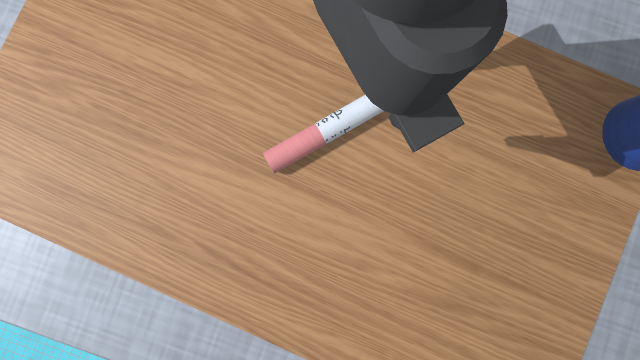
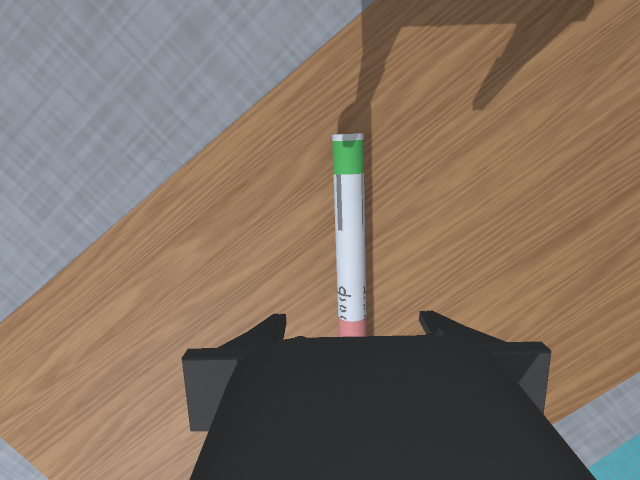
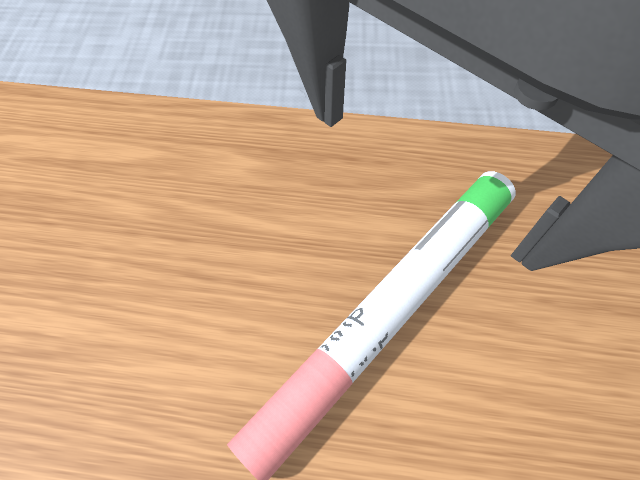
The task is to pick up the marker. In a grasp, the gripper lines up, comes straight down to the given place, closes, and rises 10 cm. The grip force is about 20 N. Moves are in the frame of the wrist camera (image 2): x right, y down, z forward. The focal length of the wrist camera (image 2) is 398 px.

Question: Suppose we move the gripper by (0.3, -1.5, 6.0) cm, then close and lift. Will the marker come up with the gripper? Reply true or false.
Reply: false
